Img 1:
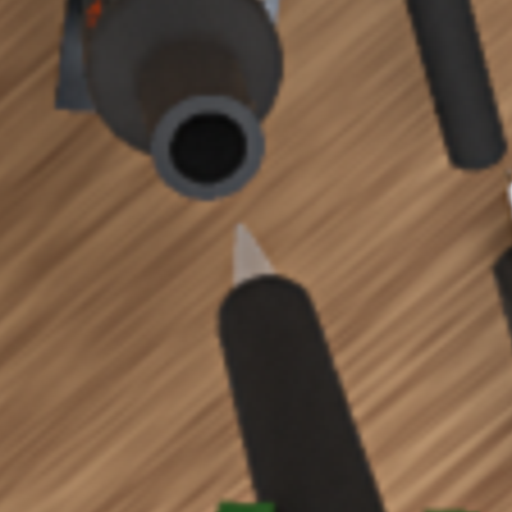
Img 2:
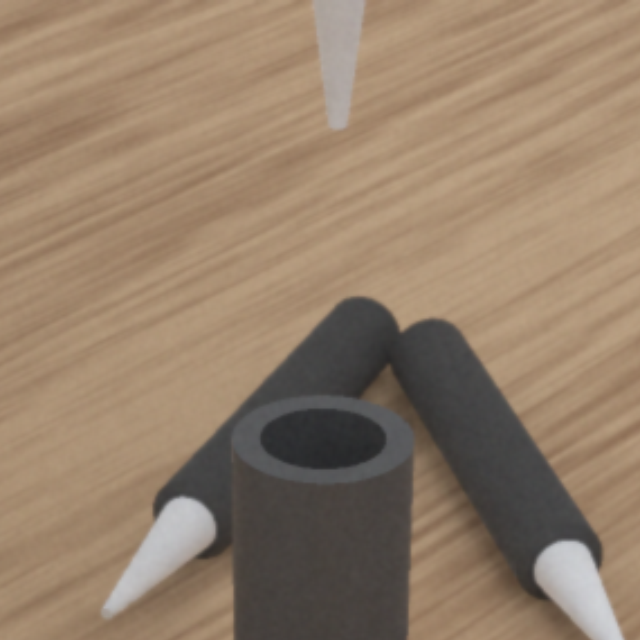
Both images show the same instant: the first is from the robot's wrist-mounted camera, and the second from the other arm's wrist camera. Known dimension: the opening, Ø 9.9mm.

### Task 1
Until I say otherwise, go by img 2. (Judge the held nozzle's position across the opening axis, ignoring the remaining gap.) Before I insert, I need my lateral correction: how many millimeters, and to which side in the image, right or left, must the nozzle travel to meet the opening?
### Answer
0.8 mm, left
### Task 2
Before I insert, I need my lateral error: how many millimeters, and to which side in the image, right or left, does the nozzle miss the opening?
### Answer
0.8 mm, right
